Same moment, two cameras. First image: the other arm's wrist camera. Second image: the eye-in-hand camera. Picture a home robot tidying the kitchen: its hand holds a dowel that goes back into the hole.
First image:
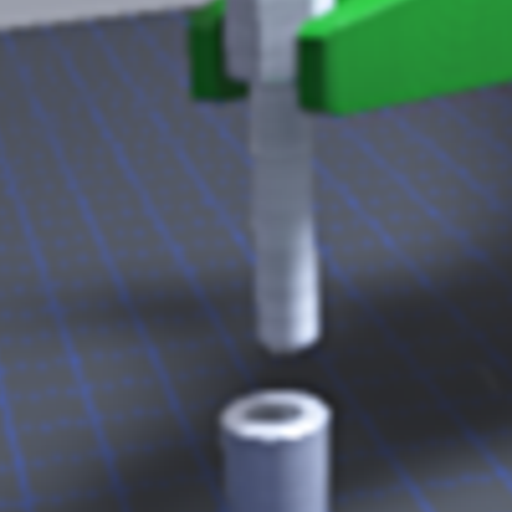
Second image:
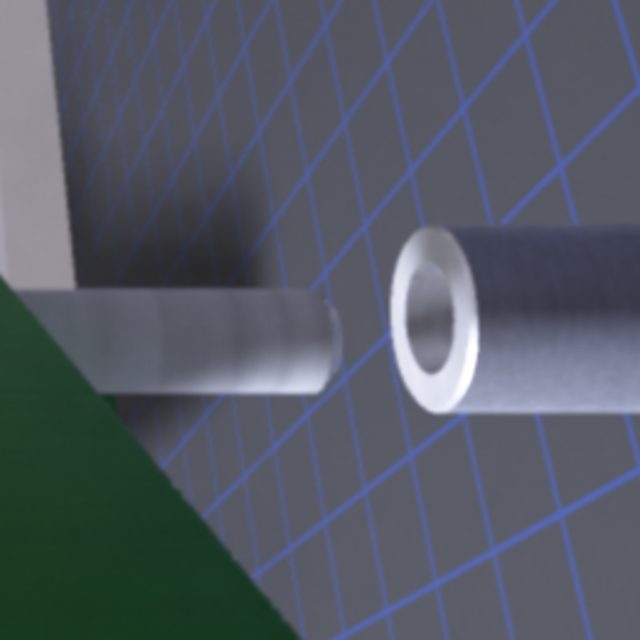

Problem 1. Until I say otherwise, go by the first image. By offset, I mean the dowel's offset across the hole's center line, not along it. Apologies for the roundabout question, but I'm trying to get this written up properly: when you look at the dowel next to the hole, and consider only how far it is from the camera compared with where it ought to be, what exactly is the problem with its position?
It's too far from the camera
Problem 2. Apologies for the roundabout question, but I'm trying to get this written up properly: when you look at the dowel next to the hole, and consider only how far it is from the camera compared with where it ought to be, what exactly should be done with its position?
Move it closer to the camera
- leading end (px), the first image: (286, 344)
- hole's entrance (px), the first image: (273, 413)
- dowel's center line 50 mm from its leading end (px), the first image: (279, 15)
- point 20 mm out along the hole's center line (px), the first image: (270, 297)
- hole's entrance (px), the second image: (428, 318)
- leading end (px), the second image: (328, 340)
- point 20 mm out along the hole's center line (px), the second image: (222, 318)
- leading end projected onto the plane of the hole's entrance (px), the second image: (444, 340)
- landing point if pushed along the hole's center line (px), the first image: (288, 406)
